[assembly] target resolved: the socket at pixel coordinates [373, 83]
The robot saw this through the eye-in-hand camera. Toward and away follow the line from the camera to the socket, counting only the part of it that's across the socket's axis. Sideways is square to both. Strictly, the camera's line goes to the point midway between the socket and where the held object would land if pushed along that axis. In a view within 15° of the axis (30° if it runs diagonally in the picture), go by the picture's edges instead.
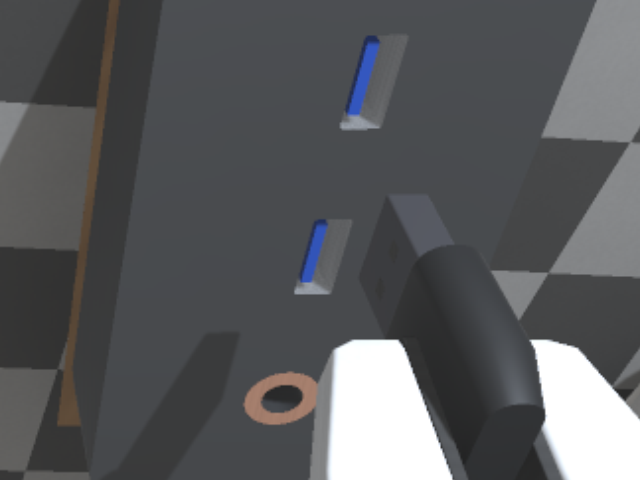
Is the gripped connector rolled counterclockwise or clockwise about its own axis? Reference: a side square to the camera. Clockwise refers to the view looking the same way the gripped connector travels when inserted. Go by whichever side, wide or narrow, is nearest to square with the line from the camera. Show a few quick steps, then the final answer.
Across its tip, its midline runs from (371, 236) to (412, 236)
Square to the camera, that would run from (371, 245) to (411, 228)
So it's rolled about 33° clockwise
Answer: Clockwise
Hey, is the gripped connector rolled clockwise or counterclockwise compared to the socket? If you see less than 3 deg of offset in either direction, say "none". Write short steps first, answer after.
Across its tip, its midline runs from (371, 236) to (412, 236)
Matched to the socket, that would run from (370, 237) to (412, 236)
So it's rolled about 1° clockwise
Answer: none
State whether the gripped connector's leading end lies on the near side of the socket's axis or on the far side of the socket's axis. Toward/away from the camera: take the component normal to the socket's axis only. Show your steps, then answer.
Tip at (391, 236), socket at (373, 83)
Gap along the axis ≈ 14.9 mm
Pushed straight in, it lands at (353, 157)
Its miss has a component of 57.8 px to the far side
Scale that way ≈ 6.72 px/mm
Offset = 57.8 / 6.72 = 8.6 mm
Answer: Far side
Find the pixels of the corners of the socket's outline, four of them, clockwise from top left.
(365, 35), (409, 34), (380, 128), (339, 129)
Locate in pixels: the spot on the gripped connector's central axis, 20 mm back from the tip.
(453, 364)
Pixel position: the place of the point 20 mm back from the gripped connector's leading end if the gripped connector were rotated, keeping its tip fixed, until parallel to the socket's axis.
(453, 364)
